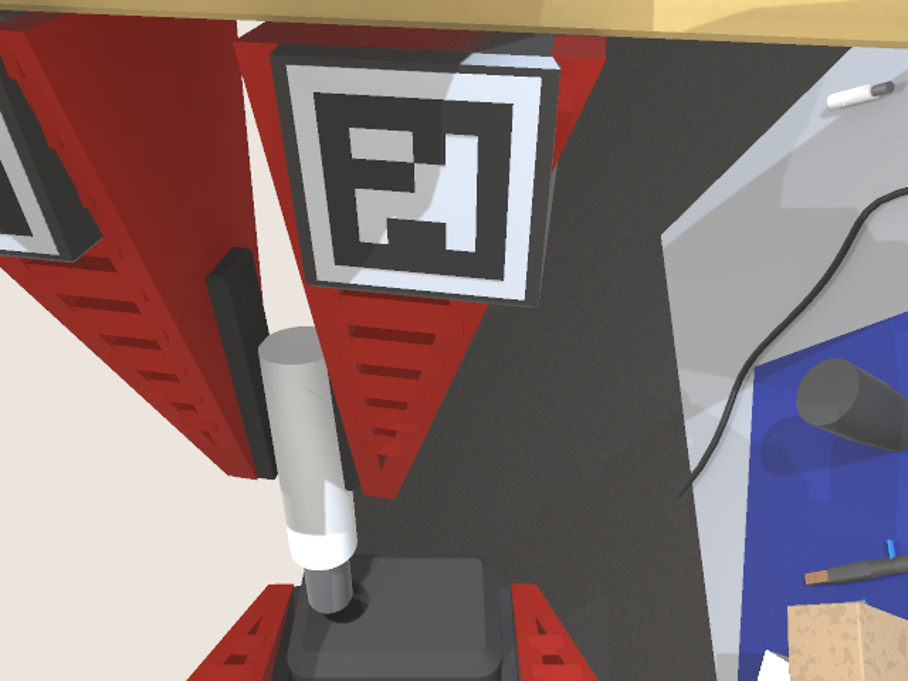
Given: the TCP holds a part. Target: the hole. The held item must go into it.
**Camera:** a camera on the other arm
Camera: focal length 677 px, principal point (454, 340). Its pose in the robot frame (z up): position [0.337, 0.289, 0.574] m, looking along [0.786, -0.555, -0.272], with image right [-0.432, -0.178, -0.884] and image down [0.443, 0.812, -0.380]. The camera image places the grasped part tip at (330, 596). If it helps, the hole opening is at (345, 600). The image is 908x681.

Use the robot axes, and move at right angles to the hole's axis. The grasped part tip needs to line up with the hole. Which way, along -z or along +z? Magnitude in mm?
1.8 mm -z

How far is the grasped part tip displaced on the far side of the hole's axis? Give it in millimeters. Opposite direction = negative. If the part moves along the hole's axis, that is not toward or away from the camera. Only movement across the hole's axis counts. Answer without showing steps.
0.9

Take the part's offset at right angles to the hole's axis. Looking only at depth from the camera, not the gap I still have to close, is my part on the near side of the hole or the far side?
It's on the far side.

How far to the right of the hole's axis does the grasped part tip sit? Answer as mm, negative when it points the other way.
-1.9

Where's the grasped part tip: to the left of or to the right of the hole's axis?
Left

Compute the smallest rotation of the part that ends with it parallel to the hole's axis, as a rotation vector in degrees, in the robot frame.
[-4, -2, -8]

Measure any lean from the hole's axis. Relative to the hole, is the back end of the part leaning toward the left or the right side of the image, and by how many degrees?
Toward the right side, 3 degrees

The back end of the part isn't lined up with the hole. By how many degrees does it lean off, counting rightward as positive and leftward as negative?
+3°

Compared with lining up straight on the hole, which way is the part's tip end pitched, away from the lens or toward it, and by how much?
Toward the lens, 8°

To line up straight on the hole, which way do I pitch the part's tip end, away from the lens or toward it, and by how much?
Away from the lens, 8°

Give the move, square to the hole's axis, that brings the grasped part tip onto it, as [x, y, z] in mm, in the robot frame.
[-1.0, -0.1, -1.8]

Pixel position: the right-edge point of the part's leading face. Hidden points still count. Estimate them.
(352, 590)

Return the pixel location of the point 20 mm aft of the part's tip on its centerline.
(316, 487)

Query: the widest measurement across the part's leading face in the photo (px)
45

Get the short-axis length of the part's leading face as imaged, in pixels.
34

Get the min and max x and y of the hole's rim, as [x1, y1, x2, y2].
[322, 580, 368, 621]

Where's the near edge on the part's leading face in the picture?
(333, 613)

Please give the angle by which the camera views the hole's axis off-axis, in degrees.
32

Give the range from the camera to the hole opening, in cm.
10.4 cm

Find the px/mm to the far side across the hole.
6.3

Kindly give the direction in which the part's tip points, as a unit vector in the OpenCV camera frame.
[0.00, 0.87, 0.48]

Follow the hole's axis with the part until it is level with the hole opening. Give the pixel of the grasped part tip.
(331, 598)
